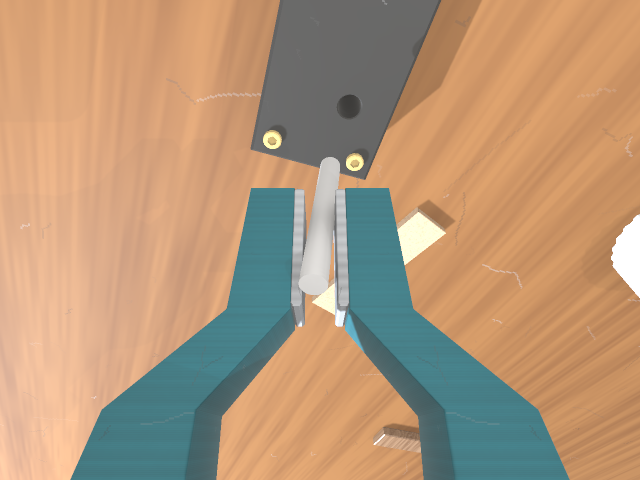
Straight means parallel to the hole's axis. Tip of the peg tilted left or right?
Right

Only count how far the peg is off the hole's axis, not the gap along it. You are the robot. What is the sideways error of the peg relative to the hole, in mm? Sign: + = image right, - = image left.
-6.3 mm

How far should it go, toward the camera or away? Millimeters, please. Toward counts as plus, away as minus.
+7.1 mm

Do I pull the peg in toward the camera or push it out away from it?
Pull it in toward the camera, 7.1 mm.

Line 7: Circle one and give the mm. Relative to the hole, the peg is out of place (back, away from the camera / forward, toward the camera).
Back, away from the camera, 7.1 mm
